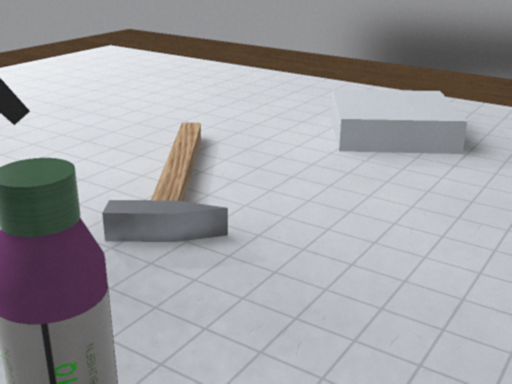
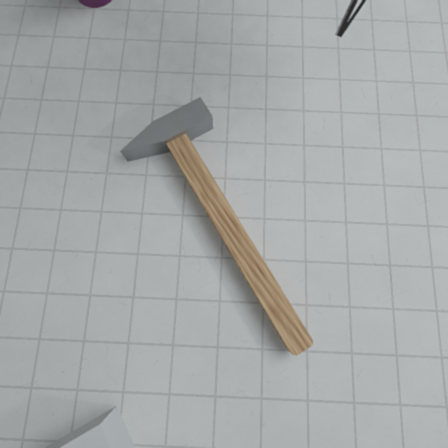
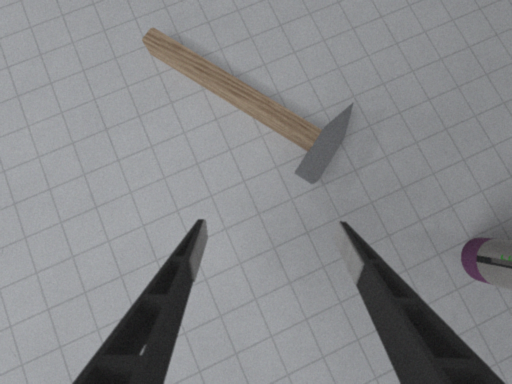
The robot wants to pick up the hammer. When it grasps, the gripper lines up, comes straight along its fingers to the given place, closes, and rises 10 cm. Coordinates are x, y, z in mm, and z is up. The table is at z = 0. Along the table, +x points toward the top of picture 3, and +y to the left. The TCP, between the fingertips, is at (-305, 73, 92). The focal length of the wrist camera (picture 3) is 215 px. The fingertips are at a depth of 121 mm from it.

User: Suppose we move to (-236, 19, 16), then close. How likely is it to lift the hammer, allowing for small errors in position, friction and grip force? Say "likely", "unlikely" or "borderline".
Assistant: borderline

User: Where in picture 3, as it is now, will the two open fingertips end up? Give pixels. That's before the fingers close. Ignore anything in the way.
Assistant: (283, 151) and (359, 153)
